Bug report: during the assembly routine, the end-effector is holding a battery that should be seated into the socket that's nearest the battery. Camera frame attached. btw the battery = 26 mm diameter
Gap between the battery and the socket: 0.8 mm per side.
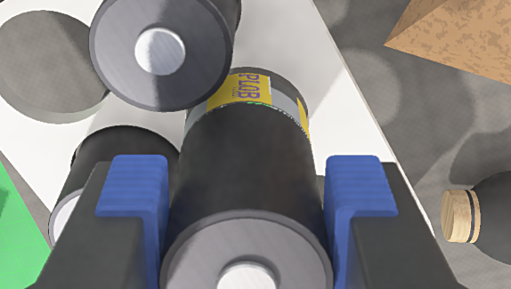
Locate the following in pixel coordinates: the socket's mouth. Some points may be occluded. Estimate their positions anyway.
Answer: [247, 122]
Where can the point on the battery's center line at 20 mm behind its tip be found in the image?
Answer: [246, 177]
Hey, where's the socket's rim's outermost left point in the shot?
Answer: [185, 119]
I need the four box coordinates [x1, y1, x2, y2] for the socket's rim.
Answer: [185, 66, 309, 173]
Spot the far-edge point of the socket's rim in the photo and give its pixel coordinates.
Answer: [244, 173]
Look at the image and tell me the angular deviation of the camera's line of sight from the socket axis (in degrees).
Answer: 31
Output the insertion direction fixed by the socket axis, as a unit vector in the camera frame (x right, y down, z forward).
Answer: [0.03, -0.45, 0.89]
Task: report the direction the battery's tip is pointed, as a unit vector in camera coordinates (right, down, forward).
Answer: [0.00, -0.39, 0.92]
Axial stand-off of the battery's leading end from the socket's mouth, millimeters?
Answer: 6.7 mm
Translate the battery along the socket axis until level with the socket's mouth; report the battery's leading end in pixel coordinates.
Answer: [247, 112]
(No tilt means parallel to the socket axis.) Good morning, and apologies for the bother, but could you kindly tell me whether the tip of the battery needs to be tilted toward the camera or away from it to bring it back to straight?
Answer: Toward
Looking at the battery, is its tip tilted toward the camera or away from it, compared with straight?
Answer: away
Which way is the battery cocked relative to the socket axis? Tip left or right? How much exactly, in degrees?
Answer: 1 degree left
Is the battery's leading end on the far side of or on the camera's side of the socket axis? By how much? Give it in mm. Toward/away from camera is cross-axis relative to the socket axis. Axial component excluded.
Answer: 2.4 mm to the camera's side
